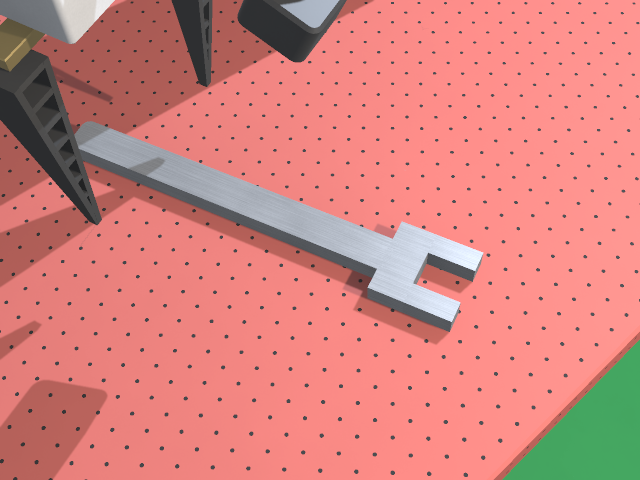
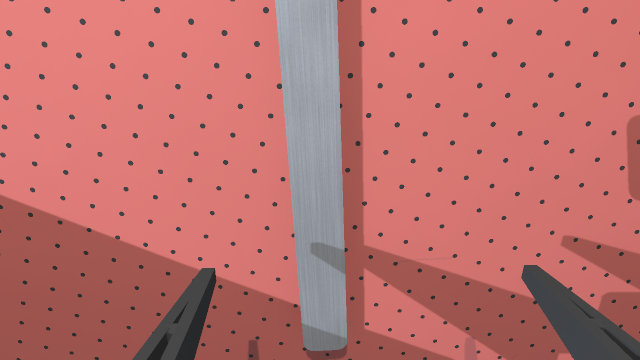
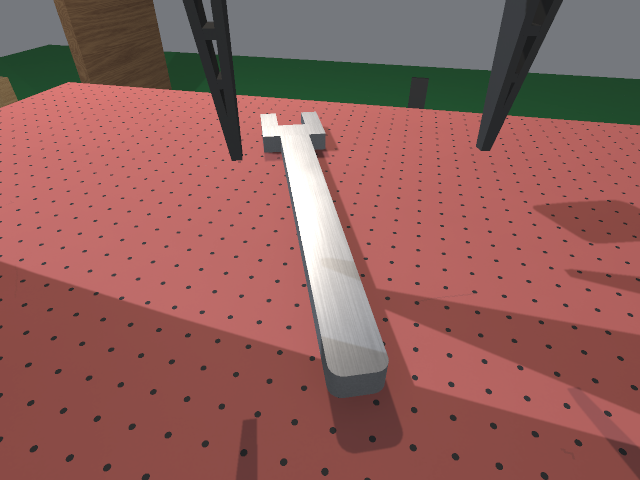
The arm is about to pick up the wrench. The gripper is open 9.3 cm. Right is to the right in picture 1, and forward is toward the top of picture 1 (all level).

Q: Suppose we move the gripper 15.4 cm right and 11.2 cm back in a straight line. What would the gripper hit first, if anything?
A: Nothing
